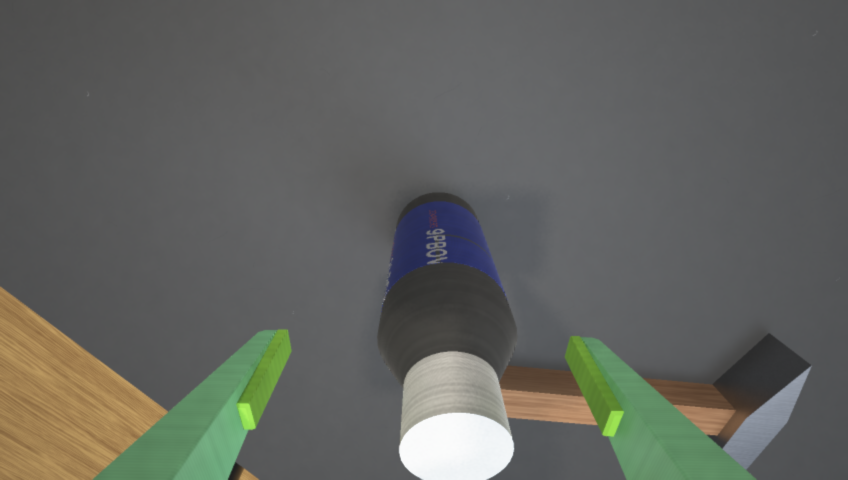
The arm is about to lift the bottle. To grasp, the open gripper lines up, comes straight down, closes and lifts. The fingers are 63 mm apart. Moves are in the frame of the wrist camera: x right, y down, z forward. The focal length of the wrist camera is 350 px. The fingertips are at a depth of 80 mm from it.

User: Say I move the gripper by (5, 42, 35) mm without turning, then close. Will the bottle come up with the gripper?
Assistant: No

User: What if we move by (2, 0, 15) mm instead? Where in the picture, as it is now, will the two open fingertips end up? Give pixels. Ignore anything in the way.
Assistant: (319, 324) and (552, 329)

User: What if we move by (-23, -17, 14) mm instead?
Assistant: (223, 260) and (460, 266)

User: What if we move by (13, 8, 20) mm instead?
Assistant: (363, 346) and (584, 351)

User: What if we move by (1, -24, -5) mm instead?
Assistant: (285, 233) and (580, 240)

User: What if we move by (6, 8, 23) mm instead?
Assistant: (340, 343) and (553, 348)

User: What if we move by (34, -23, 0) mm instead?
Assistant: (440, 236) and (714, 243)

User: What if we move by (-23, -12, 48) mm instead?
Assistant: (278, 267) and (451, 272)

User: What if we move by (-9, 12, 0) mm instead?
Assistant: (251, 393) and (527, 398)
